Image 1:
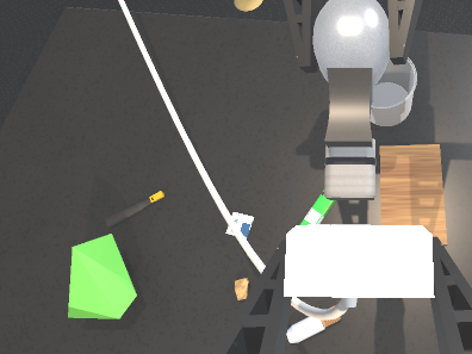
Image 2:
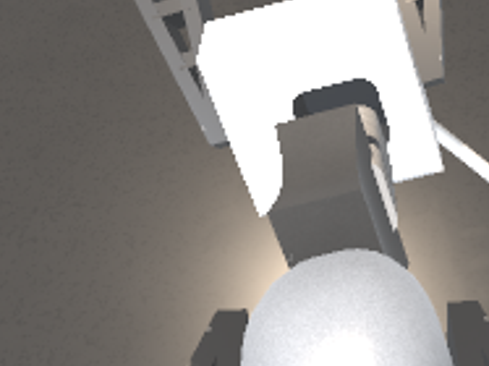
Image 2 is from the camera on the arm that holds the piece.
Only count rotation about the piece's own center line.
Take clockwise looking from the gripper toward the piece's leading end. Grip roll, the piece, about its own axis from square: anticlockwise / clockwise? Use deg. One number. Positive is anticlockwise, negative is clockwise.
15
